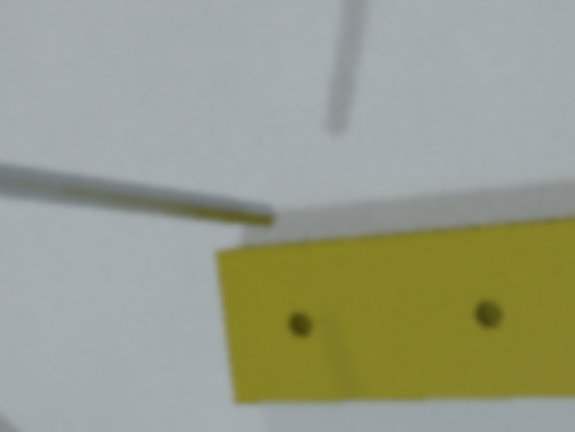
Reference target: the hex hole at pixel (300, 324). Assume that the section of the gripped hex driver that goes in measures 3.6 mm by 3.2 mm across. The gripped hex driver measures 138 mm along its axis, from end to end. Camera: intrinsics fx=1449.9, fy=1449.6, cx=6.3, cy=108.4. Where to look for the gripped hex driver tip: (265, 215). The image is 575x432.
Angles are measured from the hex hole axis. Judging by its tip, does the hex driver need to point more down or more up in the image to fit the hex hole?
up

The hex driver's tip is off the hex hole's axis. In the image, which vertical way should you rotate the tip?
Up

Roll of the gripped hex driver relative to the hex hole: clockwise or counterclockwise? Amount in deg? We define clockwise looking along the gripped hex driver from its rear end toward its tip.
Hard to tell from this view: probably between 33° clockwise and 1° counterclockwise. A closer look or another angle would help.

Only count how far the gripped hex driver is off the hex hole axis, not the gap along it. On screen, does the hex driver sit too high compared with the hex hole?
Yes

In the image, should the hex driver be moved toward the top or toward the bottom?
Bottom
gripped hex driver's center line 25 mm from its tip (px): (175, 203)
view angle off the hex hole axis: 26°
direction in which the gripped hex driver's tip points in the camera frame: [0.59, 0.12, 0.80]
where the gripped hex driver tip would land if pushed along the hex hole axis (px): (295, 210)
